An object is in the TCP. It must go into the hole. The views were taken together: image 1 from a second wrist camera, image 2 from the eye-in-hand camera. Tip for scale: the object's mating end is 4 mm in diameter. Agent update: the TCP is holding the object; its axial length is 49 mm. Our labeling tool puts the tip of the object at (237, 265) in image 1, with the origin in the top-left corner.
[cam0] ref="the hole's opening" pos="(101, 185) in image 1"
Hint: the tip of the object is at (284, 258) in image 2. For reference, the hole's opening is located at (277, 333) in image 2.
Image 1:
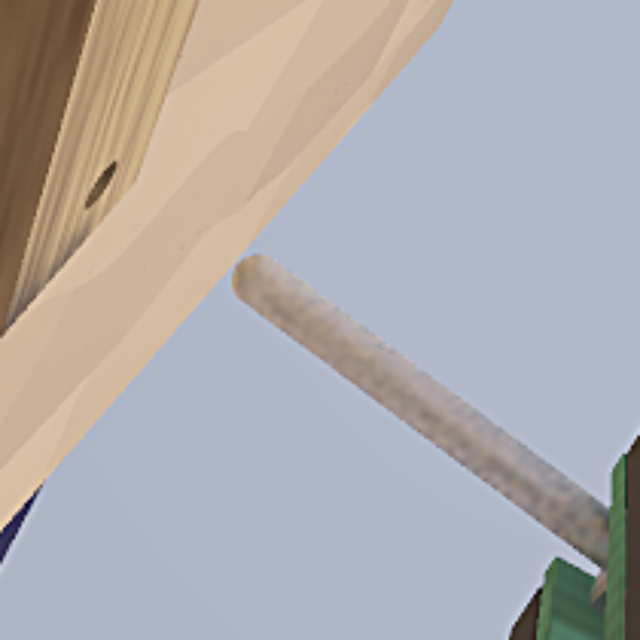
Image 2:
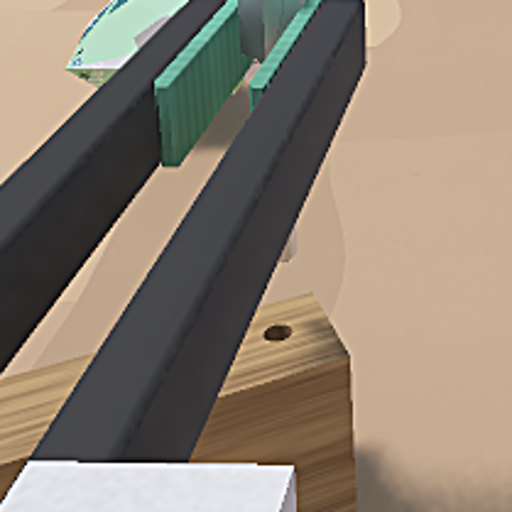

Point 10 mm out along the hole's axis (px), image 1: (218, 250)
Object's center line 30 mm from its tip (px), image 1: (545, 493)
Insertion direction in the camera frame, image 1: [-0.85, -0.51, -0.12]
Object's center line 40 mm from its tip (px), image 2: (274, 32)
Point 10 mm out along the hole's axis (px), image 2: (274, 275)
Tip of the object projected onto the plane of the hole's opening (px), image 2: (288, 325)
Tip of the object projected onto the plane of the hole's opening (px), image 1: (104, 190)
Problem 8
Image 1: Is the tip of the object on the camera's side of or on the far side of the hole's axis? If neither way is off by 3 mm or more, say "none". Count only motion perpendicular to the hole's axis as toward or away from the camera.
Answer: none
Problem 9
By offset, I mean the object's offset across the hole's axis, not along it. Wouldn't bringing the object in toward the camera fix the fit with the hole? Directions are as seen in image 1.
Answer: Yes
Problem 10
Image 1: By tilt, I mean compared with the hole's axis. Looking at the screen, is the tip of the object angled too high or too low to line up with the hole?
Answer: Too high
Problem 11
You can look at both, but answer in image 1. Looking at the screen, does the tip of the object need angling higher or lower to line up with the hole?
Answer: Lower
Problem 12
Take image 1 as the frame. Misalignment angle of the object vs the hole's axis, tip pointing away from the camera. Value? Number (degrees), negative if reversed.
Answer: 8
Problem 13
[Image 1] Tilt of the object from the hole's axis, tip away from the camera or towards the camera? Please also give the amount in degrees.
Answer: Away, 8°
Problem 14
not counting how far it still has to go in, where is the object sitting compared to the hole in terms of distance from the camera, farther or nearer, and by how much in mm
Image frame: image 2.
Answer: farther, 1.6 mm
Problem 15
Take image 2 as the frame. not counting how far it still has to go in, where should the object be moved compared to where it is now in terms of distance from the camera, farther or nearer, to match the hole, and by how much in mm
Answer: nearer, 1.6 mm
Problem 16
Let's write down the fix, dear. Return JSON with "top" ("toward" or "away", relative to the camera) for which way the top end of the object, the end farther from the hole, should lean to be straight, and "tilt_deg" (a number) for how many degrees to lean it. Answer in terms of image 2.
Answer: {"top": "away", "tilt_deg": 11}
